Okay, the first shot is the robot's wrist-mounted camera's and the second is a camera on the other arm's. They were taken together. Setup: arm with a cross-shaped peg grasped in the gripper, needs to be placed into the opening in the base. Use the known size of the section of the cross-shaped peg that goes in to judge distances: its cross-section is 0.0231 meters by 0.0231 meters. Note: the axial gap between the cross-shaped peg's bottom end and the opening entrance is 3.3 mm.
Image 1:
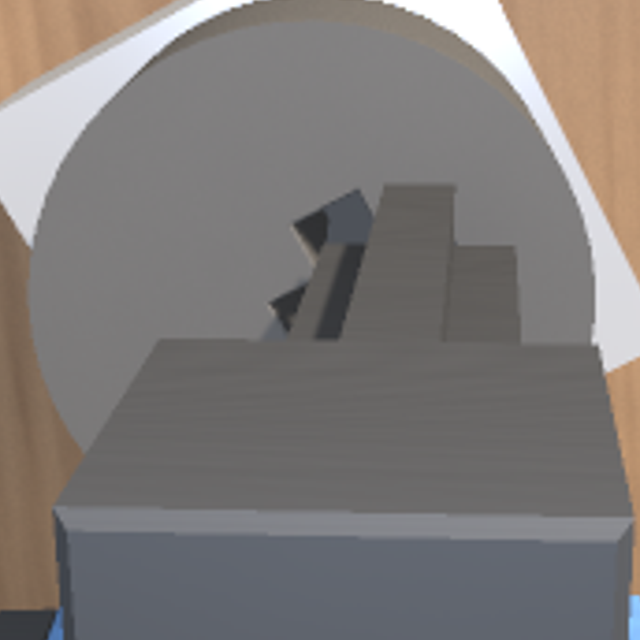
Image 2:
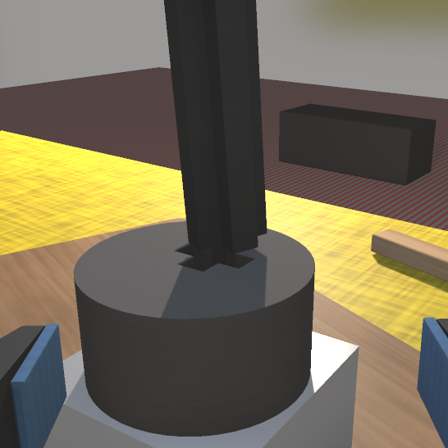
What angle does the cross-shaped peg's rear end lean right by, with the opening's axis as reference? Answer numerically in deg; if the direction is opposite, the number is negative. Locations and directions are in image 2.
-3
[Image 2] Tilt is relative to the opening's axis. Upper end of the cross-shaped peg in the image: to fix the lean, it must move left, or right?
right
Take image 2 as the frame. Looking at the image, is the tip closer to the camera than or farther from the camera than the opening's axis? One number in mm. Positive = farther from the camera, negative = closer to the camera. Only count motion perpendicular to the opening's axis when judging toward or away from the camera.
5
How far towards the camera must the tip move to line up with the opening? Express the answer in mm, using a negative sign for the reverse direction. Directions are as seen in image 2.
5
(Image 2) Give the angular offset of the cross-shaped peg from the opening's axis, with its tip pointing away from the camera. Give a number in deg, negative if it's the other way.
2
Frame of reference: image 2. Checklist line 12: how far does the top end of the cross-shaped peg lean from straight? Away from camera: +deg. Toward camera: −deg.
-2°
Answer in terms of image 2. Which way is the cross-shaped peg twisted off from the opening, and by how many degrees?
Clockwise, 28°
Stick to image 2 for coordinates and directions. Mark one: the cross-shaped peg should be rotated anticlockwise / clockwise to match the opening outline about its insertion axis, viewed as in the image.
anticlockwise
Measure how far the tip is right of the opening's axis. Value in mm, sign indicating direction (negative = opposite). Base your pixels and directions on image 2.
4
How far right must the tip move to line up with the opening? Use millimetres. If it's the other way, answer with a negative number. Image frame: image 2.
-4
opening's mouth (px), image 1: [370, 291]
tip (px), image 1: [419, 278]
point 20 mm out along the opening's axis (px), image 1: [370, 339]
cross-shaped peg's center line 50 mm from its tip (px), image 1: [397, 423]
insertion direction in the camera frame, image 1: [-0.02, -0.33, 0.94]
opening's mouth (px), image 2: [214, 254]
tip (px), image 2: [228, 237]
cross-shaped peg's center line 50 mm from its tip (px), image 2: [215, 74]
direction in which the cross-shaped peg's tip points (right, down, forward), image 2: [0.05, 0.91, 0.41]
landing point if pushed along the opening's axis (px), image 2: [228, 247]
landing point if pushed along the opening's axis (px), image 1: [418, 271]
